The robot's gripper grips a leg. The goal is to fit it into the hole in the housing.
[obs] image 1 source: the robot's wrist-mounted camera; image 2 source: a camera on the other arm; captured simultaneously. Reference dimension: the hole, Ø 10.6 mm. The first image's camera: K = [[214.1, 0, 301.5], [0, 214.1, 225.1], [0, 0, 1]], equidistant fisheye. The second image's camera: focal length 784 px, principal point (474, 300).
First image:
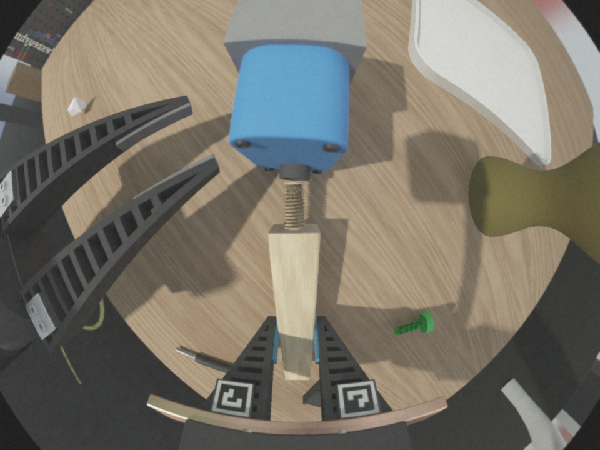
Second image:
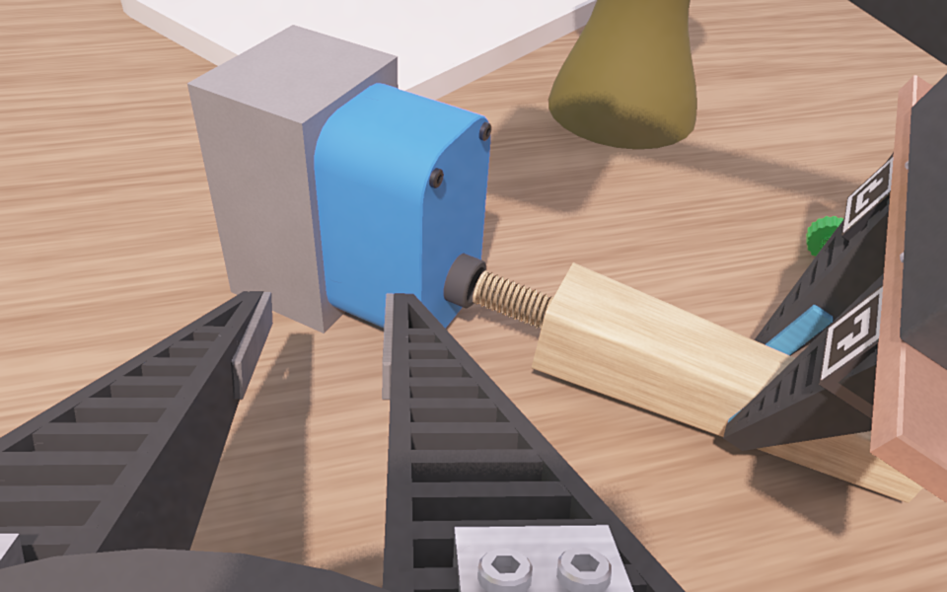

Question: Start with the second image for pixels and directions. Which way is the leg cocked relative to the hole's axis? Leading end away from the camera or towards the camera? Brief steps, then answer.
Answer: If it were straight, the leg would be seen about 72° from end-on
It's seen about 78° from end-on
Its rear end leans 78 - 72 = 6° away from the camera, so its leading end points towards the camera
=> Towards
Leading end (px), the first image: (294, 182)
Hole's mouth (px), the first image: (294, 179)
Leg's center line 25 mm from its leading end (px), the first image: (294, 235)
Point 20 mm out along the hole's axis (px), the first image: (291, 222)
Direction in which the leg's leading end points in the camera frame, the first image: [-0.01, -0.98, -0.19]
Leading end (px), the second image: (479, 286)
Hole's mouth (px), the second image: (475, 285)
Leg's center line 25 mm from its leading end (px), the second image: (564, 320)
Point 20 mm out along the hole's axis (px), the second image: (542, 311)
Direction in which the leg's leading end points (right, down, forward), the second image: [-0.91, -0.36, 0.21]
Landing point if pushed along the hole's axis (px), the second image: (475, 285)
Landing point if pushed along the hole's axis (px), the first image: (294, 179)
